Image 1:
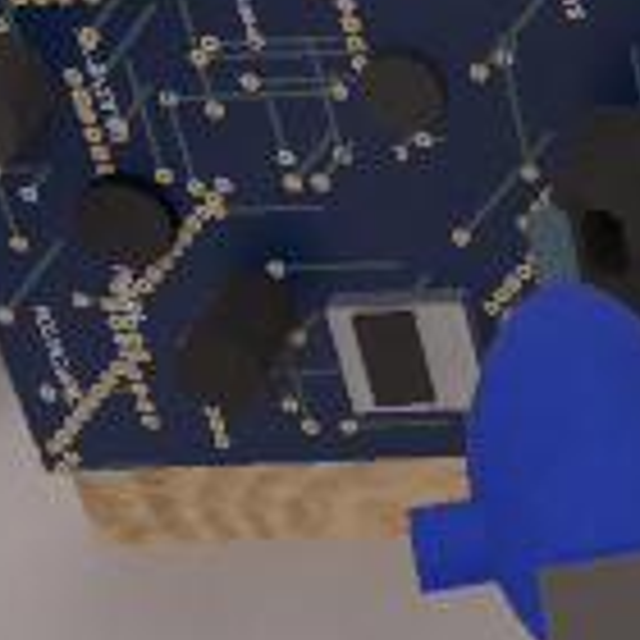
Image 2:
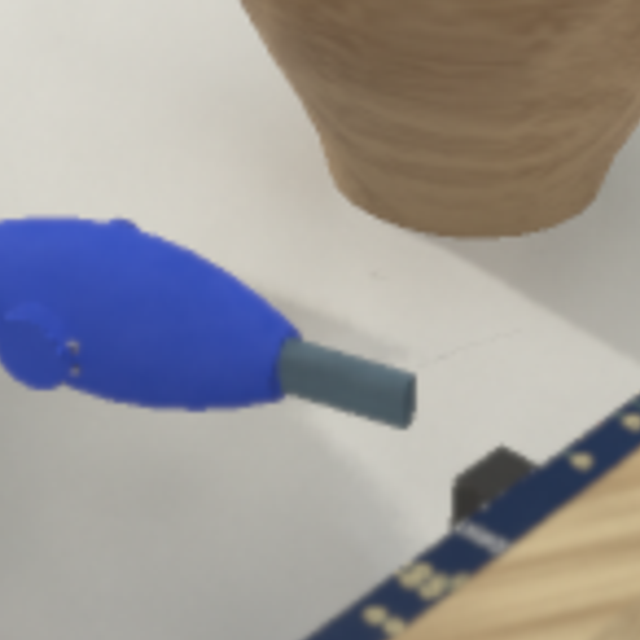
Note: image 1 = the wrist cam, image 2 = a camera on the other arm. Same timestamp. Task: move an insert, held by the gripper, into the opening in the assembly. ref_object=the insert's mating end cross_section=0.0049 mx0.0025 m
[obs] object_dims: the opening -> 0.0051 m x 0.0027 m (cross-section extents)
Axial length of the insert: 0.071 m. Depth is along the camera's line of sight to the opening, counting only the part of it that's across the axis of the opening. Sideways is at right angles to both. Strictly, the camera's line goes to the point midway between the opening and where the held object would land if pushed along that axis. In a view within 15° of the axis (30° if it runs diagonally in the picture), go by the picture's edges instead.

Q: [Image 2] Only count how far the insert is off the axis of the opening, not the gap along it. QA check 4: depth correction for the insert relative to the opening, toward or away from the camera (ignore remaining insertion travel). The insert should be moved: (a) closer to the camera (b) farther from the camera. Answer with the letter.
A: b

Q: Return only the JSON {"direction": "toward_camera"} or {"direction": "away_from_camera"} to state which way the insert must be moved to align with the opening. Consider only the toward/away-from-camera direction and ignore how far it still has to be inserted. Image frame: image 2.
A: {"direction": "away_from_camera"}

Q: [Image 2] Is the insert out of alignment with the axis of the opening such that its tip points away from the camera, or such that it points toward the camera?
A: away

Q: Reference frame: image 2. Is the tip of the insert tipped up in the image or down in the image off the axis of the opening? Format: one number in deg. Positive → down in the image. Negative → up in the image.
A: -11

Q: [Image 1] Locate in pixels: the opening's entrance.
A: (605, 245)

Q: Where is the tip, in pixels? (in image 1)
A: (550, 239)

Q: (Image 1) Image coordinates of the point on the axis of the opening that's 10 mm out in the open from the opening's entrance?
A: (576, 329)

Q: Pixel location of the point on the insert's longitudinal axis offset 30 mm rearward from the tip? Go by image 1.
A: (601, 519)

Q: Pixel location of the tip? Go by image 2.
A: (410, 402)

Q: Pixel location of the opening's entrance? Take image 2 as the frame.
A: (475, 504)

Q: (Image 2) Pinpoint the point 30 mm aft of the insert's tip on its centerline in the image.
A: (69, 299)

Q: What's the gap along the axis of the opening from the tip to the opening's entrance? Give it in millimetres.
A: 7.6 mm

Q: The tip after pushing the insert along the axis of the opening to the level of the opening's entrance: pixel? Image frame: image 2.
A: (489, 444)

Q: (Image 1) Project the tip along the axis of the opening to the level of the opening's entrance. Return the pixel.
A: (573, 178)
